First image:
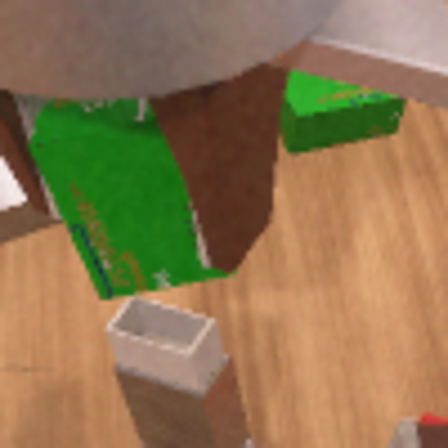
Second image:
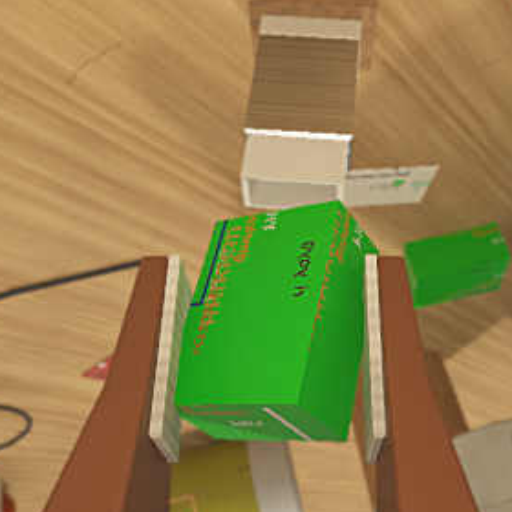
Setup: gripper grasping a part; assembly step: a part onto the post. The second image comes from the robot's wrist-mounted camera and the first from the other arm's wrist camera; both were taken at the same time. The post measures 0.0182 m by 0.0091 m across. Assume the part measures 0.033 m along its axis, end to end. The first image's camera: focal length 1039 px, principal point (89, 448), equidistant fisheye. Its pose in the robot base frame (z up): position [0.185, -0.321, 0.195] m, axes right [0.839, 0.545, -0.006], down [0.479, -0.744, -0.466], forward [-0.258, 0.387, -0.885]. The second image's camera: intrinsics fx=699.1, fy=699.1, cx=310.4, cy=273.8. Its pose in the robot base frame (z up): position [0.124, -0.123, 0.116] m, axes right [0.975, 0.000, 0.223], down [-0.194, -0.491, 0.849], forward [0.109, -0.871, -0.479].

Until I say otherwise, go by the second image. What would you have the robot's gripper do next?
Swing the part's rear end 6° right, pivoting on its leading end. Turn it 29° clockwise, as seen from its rear end. Move the part 1.6 mm left and 5.3 mm away from the camera. Then guide it straight on.
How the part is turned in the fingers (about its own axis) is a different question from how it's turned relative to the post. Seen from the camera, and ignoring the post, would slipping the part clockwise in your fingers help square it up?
Yes
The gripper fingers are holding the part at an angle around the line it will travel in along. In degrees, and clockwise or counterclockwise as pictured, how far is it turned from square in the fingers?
29 degrees, counterclockwise
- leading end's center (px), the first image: (170, 261)
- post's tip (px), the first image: (159, 324)
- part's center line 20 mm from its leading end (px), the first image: (133, 169)
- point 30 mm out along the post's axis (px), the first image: (118, 196)
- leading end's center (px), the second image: (297, 234)
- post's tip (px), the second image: (292, 195)
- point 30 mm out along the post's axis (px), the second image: (274, 347)
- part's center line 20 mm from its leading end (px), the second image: (271, 342)
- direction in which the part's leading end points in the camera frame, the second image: [0.19, -0.85, 0.49]
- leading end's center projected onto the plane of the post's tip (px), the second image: (303, 179)
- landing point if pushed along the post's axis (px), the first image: (183, 307)
